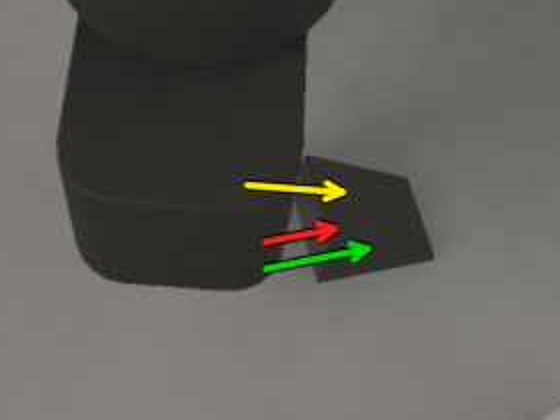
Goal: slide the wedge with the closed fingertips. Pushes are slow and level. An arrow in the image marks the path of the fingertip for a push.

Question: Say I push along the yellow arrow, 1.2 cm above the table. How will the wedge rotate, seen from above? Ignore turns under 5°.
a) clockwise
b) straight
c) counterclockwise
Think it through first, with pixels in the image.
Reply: The push goes from (247, 185) to (341, 192).
In the image, it goes mostly right.
The center of mass is at (351, 219).
The push's line passes above the center of mass.
Pushing right, above the center of mass, turns it clockwise.
Answer: a
